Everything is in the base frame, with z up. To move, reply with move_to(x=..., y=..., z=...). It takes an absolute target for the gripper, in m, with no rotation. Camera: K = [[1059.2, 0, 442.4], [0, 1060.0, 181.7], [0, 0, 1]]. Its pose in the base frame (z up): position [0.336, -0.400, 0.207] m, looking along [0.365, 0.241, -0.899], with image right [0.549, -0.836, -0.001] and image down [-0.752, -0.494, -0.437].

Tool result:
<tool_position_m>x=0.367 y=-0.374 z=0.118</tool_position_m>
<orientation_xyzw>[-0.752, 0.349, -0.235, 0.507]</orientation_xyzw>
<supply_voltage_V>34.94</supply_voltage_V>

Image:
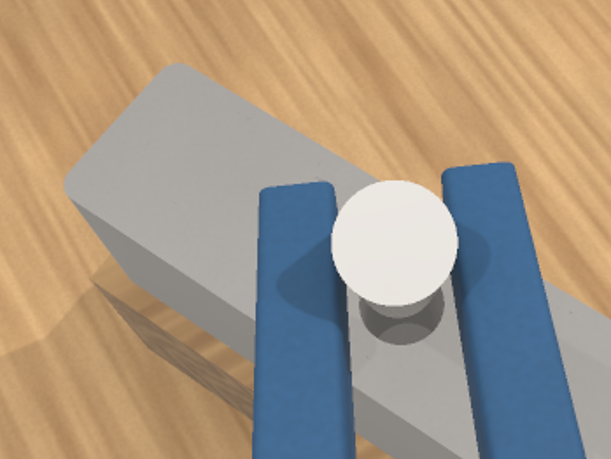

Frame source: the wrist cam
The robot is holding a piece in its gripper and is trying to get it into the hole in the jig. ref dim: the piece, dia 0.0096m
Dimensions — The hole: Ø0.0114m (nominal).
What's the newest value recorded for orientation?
[-0.752, 0.349, -0.235, 0.507]

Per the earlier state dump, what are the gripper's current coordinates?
x=0.367 y=-0.374 z=0.118
